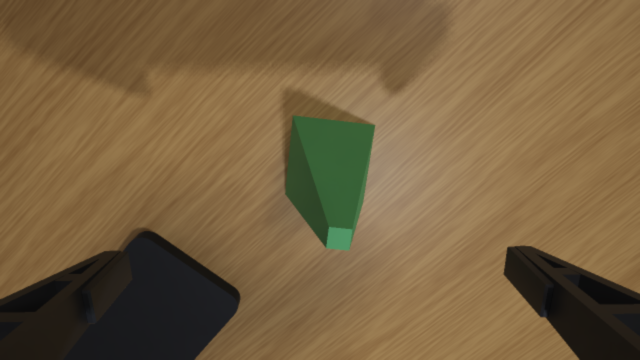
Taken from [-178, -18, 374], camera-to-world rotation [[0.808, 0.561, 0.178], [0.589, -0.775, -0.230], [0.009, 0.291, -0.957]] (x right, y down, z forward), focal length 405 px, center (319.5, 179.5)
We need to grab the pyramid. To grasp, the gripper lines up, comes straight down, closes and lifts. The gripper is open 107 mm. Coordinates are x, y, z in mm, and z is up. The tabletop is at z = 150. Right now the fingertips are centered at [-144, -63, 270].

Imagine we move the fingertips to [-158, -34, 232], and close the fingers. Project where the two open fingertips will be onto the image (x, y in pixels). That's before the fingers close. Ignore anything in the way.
[181, 131] and [483, 128]

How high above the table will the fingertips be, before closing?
82 mm

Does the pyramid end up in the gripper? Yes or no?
No

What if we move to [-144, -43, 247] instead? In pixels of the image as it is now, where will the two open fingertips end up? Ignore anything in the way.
[190, 186] and [515, 183]

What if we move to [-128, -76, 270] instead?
[155, 325] and [511, 320]
